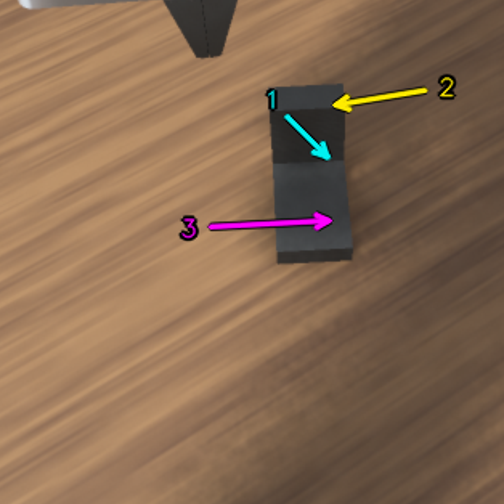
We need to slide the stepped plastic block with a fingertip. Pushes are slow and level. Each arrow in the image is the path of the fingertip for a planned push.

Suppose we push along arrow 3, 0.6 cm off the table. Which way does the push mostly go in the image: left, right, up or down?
right

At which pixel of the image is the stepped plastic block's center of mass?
(309, 165)

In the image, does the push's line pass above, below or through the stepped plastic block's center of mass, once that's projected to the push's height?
Below it

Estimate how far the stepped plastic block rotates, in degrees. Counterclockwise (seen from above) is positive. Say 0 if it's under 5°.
44
